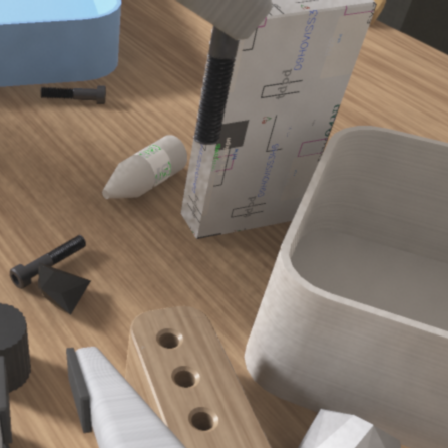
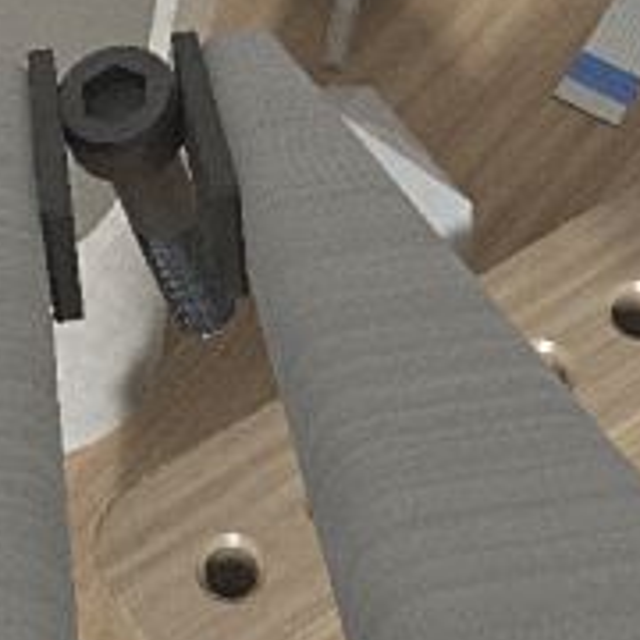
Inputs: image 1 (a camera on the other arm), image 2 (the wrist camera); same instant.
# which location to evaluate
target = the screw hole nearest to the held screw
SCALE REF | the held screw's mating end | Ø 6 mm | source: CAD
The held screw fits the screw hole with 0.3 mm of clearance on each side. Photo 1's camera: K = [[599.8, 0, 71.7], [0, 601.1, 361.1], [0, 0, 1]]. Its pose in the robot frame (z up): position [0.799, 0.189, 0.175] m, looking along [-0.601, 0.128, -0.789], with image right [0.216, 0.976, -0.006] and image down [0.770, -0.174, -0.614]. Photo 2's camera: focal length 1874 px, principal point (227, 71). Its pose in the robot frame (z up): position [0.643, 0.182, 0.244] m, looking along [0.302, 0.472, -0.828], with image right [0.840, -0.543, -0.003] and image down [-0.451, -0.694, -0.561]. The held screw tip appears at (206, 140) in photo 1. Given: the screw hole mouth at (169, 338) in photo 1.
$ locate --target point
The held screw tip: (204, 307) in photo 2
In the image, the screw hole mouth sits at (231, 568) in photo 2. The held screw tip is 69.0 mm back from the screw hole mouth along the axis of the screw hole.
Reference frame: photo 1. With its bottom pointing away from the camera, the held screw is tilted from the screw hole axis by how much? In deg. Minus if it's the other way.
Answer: -10
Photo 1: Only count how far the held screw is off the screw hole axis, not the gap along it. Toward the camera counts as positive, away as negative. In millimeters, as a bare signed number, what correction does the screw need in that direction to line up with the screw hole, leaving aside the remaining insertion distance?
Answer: 2.3
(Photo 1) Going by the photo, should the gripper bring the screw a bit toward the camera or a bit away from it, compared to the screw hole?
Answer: A bit toward the camera, 2.3 mm.
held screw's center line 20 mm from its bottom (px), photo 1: (223, 46)
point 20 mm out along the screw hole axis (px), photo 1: (177, 294)
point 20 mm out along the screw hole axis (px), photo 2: (230, 506)
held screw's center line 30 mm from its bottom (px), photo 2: (131, 134)
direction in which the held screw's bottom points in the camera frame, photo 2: [0.17, 0.54, 0.83]
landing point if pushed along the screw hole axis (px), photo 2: (212, 572)
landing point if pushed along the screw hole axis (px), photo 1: (170, 333)
